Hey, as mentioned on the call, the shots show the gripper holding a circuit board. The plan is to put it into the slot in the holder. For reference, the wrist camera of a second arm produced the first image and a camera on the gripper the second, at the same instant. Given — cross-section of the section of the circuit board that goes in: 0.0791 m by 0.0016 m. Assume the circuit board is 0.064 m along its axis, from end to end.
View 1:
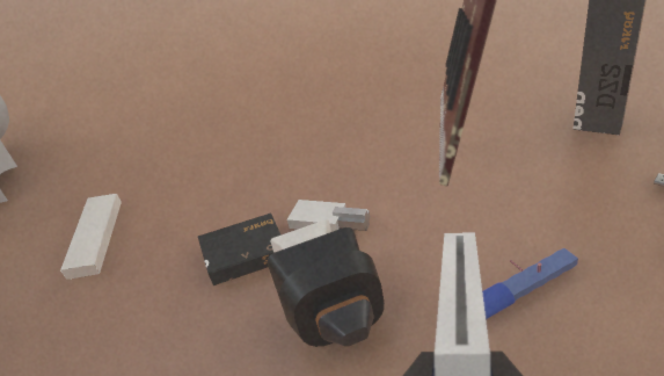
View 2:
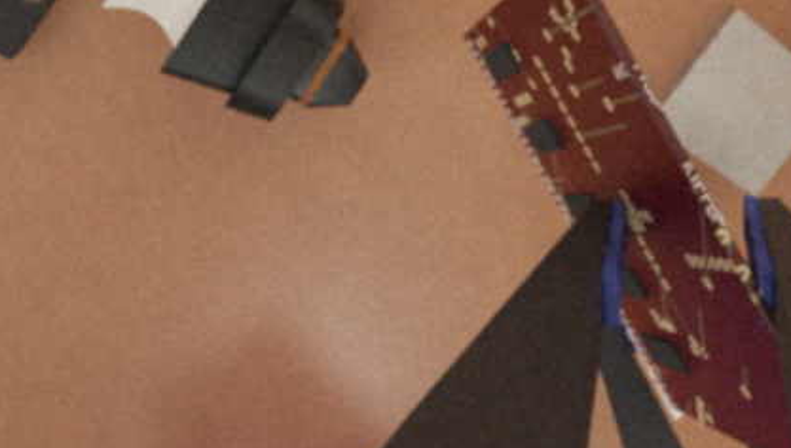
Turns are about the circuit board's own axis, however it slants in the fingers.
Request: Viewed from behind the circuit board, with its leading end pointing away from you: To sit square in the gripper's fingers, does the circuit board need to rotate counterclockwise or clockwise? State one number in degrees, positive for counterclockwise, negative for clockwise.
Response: -29.9
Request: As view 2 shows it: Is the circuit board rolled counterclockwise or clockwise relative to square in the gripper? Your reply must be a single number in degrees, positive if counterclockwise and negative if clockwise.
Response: 29.9
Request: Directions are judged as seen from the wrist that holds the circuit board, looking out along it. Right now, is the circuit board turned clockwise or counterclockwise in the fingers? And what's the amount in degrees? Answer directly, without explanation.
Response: Counterclockwise, 29.9°
